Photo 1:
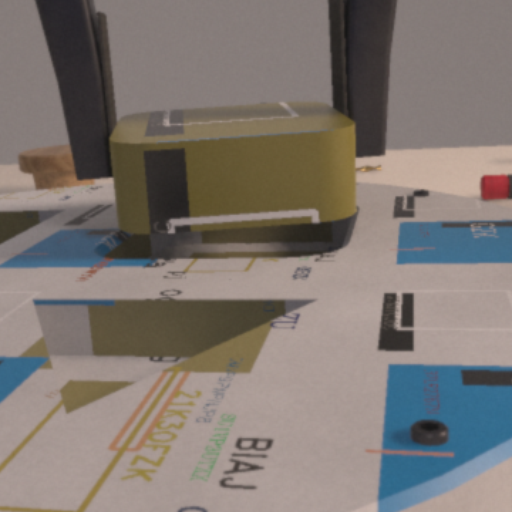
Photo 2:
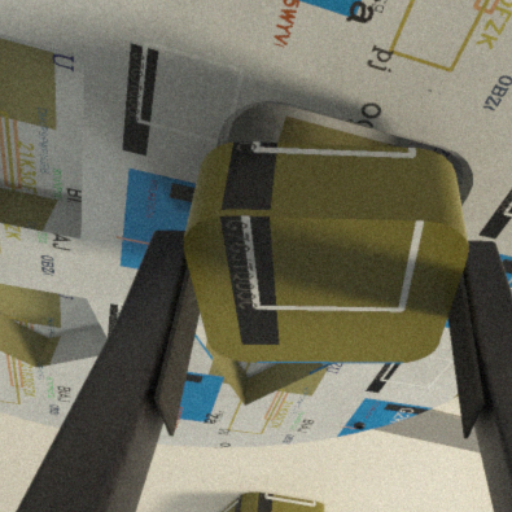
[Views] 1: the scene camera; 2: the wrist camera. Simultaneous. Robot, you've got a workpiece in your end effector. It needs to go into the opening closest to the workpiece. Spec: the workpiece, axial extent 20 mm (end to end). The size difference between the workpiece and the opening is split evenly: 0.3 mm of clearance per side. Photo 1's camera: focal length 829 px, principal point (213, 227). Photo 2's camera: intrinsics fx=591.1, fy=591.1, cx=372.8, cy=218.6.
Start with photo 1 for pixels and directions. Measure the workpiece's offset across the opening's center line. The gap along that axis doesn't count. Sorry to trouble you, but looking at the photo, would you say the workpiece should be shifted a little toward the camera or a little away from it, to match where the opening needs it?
toward
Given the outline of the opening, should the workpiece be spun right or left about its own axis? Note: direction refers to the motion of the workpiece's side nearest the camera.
left
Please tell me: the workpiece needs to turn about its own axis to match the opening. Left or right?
left
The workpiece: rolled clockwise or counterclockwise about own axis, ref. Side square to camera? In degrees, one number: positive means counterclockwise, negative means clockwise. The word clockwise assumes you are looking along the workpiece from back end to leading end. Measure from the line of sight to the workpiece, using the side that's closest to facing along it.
+3
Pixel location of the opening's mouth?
(234, 226)
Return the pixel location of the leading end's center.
(232, 199)
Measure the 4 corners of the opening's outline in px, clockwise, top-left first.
(88, 257), (160, 206), (354, 201), (336, 254)
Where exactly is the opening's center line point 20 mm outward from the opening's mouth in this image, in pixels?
(228, 147)
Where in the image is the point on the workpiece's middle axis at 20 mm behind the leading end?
(227, 119)
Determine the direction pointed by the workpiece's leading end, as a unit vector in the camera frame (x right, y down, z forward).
[0.06, 0.96, 0.26]
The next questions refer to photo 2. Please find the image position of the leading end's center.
(328, 231)
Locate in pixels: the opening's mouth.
(328, 217)
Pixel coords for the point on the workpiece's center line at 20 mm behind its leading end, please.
(326, 302)
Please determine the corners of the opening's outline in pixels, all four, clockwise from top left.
(237, 97), (480, 164), (391, 301), (198, 262)
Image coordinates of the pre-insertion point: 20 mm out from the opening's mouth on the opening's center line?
(326, 281)
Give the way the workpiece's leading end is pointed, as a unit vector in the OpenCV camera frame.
[-0.03, -0.75, 0.66]
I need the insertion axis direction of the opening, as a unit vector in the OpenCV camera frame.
[-0.03, -0.72, 0.69]
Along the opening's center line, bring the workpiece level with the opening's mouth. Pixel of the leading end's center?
(329, 211)
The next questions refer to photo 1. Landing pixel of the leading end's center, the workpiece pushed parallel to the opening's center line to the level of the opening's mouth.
(234, 225)
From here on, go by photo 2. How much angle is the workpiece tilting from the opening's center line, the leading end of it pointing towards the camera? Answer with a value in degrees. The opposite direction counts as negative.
+2
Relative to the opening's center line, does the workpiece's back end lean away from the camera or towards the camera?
away
